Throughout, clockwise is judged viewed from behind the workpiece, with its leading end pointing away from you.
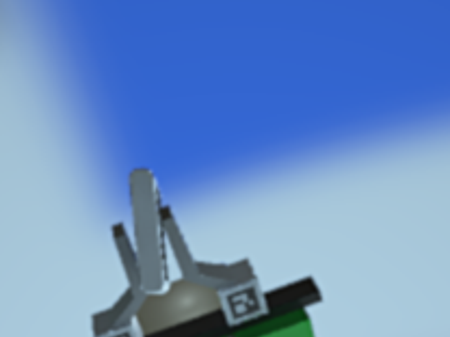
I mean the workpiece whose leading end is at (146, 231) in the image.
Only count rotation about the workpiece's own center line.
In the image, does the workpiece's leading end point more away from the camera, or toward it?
toward
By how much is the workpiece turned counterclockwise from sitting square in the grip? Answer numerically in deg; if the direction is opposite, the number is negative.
+15.1
